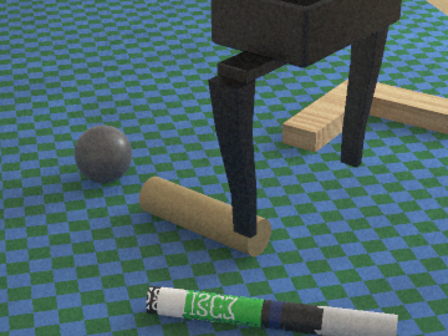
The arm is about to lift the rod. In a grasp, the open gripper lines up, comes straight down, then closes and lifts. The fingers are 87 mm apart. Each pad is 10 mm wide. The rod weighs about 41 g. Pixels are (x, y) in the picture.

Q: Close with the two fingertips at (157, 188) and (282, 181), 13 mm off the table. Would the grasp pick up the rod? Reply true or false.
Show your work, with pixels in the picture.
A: Way in: a finger hits the rod at (151, 177).
Answer: false
